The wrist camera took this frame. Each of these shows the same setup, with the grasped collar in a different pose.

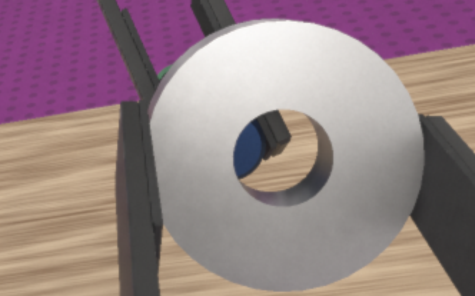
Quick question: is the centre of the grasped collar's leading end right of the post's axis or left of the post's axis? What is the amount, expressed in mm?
Right, 7 mm

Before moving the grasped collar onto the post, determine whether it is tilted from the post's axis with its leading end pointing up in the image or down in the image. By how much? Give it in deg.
0°

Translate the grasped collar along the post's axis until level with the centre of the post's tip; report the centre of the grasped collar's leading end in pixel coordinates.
[262, 139]

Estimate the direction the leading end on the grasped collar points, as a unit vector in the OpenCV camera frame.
[0.07, -0.08, 0.99]

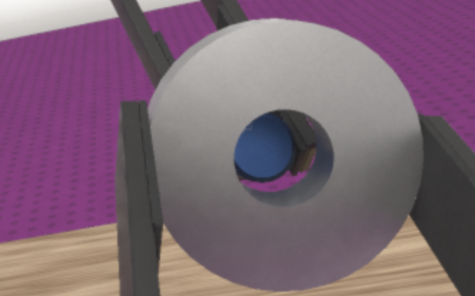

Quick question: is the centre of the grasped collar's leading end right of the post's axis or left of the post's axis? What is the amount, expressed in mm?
Left, 2 mm

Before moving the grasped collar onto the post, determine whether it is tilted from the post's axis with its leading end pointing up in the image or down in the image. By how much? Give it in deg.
Up, 11°

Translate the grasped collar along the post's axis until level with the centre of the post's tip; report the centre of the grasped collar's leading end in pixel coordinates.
[251, 145]

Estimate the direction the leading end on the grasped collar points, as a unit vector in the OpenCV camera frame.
[0.04, -0.08, 1.00]

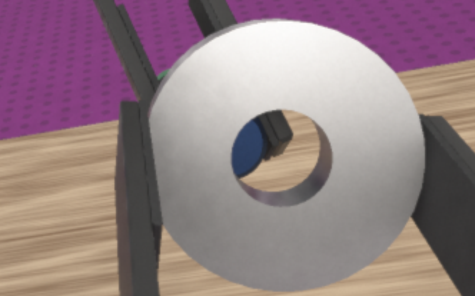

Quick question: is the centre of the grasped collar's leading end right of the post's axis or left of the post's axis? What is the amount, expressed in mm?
Right, 8 mm

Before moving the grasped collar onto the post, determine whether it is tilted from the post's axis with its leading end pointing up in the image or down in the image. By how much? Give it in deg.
Up, 2°

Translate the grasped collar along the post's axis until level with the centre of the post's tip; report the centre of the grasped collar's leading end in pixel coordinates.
[269, 144]

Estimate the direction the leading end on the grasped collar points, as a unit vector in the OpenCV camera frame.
[0.12, -0.08, 0.99]

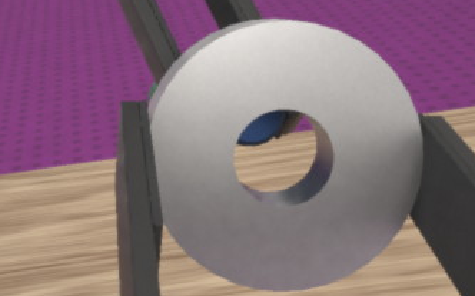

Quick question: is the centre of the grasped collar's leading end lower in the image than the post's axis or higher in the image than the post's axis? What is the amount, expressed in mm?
Lower, 6 mm

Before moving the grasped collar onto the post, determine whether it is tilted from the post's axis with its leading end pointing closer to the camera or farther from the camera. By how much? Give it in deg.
Farther, 2°

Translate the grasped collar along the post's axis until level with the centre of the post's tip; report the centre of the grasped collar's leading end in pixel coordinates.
[252, 141]

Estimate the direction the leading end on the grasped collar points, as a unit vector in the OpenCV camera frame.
[0.04, -0.08, 1.00]

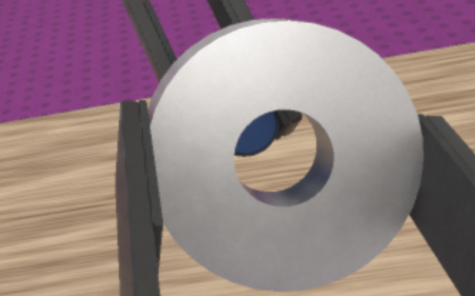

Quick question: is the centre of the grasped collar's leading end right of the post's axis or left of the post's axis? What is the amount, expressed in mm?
0 mm

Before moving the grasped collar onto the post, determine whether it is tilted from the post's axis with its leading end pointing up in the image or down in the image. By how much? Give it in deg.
0°

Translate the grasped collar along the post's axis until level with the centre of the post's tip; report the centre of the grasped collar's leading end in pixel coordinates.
[247, 127]

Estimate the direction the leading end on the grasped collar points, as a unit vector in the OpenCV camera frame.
[0.04, -0.08, 1.00]
